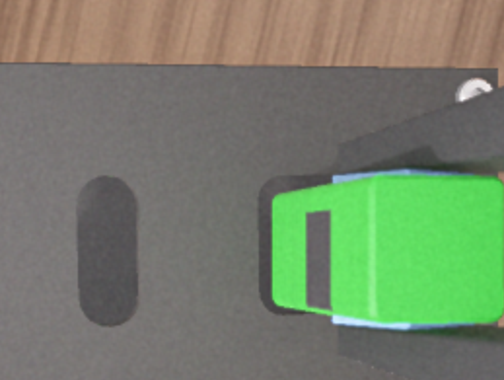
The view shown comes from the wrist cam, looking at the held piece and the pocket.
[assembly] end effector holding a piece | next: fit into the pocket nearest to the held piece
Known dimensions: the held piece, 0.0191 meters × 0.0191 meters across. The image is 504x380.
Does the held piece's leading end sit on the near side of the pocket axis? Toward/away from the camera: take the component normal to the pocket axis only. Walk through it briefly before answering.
Tip at (324, 249), pocket at (324, 244)
Gap along the axis ≈ 4.1 mm
Pushed straight in, it lands at (315, 248)
Its miss has a component of 8.2 px to the near side
Scale that way ≈ 5.31 px/mm
Offset = 8.2 / 5.31 = 1.5 mm
Final answer: yes

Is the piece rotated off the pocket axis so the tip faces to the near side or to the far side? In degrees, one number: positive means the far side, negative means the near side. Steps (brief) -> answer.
If it were straight, the piece would be seen about 22° from end-on
It's seen about 21° from end-on
Its rear end leans 22 - 21 = 1° to the near side, so its tip points to the far side
Final answer: 1

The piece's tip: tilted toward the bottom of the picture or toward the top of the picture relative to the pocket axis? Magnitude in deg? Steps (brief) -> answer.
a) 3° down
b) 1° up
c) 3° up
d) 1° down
Tip at (324, 249)
30 mm back along its center line: (400, 249)
If it were straight, that would be at (404, 261)
The difference has a component of 11.6 px toward the top of the picture
At about 7.12 px/mm, that's 11.6 / 7.12 = 1.6 mm
Its rear end leans asin(1.6 / 30) = 3° that way, so its tip points toward the bottom of the picture
Final answer: a

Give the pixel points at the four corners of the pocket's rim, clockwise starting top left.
(257, 175), (388, 173), (389, 309), (259, 316)

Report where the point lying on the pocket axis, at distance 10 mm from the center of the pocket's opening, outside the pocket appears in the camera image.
(347, 247)

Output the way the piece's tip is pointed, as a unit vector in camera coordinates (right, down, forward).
[-0.21, 0.00, 0.98]
